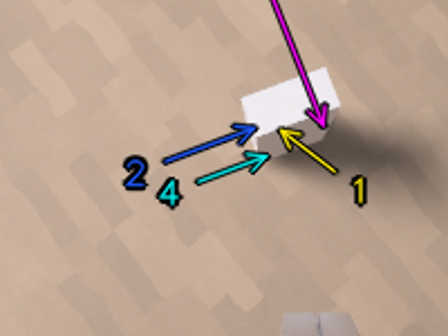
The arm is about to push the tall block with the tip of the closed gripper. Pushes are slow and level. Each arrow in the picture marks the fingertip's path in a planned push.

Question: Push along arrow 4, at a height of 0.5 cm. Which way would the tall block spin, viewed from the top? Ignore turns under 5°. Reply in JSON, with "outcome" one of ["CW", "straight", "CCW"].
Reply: {"outcome": "CCW"}
